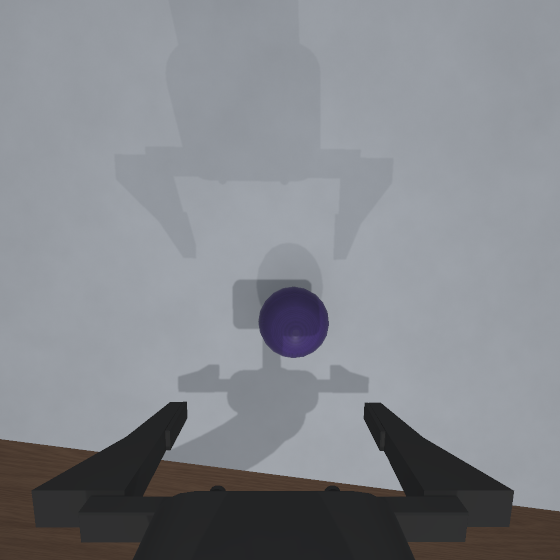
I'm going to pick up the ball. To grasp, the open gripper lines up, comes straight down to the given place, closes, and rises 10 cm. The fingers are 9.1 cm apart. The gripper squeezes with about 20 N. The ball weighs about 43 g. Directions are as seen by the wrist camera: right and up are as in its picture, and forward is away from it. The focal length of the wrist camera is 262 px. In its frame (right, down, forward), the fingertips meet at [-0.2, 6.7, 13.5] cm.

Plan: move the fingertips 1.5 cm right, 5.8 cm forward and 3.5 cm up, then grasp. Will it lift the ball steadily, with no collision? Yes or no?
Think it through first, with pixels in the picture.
Open fingertips: [236, 323] and [359, 324]
Their height above the table: 2.6 cm
Way in: clear.
The fingers overlap it by 2.5 cm from their tips.
Width at the pads: 5.1 cm
Once gripped, the pads press on it about 5° from head-on.
Weight: about 43 g
Center of mass: [293, 321], 0.1 cm horizontally from the middle of where it's gripped
The pads can hold that.
Answer: Yes

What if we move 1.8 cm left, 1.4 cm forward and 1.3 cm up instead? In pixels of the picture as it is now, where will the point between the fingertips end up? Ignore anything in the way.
[244, 374]

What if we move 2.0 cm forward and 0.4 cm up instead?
[276, 385]

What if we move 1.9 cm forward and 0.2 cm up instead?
[276, 390]

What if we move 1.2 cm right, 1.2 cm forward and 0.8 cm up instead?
[298, 385]
